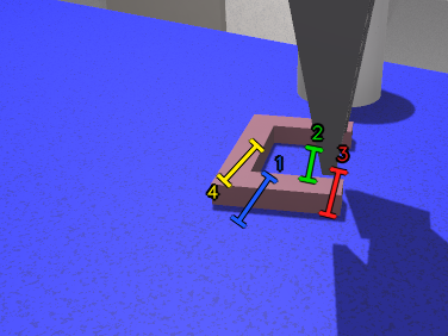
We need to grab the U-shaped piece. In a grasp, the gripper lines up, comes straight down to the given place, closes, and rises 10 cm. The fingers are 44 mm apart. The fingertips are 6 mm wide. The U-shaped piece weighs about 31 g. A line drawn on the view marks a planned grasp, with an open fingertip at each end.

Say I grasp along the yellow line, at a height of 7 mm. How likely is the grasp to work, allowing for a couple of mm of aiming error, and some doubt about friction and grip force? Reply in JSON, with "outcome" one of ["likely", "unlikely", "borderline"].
{"outcome": "unlikely"}
